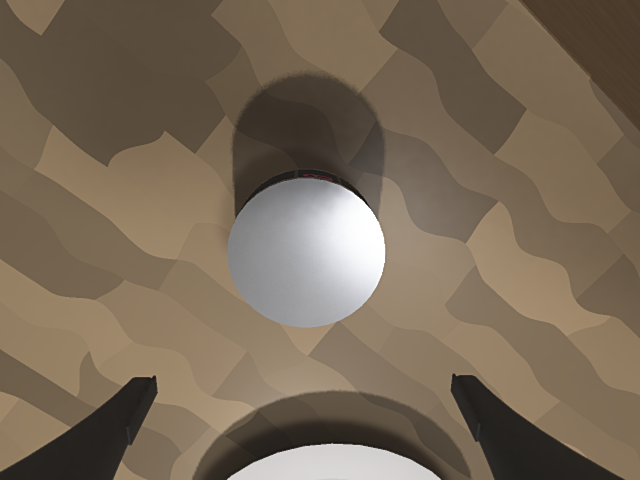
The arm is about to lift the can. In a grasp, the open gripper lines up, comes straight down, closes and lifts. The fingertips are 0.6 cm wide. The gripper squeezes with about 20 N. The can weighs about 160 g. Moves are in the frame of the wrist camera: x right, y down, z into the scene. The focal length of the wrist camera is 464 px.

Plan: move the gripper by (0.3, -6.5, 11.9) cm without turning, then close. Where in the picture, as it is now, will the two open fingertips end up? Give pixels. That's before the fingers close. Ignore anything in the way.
(238, 199) and (396, 199)

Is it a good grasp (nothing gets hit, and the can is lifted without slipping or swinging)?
No

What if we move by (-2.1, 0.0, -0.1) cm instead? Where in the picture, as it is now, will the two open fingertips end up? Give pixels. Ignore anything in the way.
(85, 384) and (382, 383)

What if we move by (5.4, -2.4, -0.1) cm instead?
(339, 302) and (631, 302)

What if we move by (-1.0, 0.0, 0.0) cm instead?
(122, 384) and (417, 382)
